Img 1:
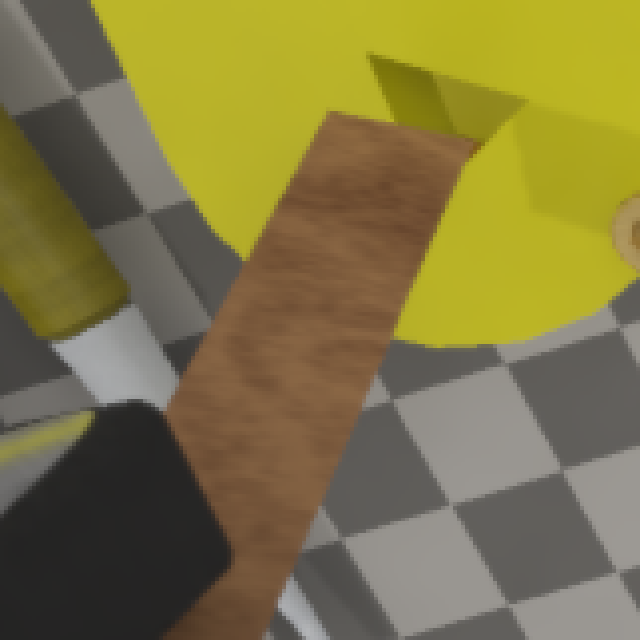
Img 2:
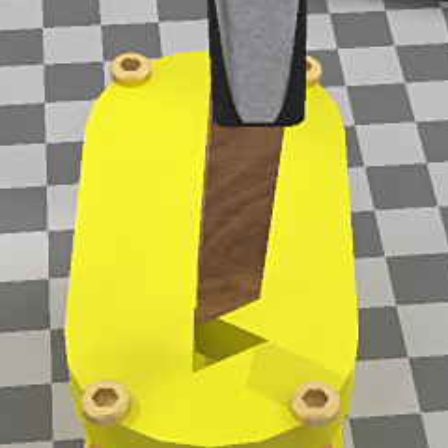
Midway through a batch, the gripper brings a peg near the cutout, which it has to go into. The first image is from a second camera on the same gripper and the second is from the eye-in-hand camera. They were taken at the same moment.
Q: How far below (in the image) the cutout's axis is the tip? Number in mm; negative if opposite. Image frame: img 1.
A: 0
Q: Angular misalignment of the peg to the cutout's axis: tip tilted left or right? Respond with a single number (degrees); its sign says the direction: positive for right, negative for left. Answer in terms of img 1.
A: -5
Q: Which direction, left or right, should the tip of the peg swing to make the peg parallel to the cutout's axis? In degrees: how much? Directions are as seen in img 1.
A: 5° right
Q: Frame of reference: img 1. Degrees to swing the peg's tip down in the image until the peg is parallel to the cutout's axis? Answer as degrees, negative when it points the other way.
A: +10
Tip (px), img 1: (399, 157)
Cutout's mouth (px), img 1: (440, 118)
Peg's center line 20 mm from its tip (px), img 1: (316, 332)
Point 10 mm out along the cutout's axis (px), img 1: (383, 168)
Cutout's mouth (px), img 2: (218, 339)
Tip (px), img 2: (217, 298)
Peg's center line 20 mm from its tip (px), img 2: (227, 192)
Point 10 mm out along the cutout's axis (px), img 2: (218, 280)
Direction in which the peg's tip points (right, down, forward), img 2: [-0.08, 0.49, 0.87]
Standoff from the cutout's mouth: 7 mm
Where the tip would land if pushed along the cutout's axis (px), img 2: (217, 341)
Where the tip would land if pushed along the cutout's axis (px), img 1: (440, 121)
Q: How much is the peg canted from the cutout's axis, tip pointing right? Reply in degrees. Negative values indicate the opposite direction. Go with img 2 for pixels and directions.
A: -3
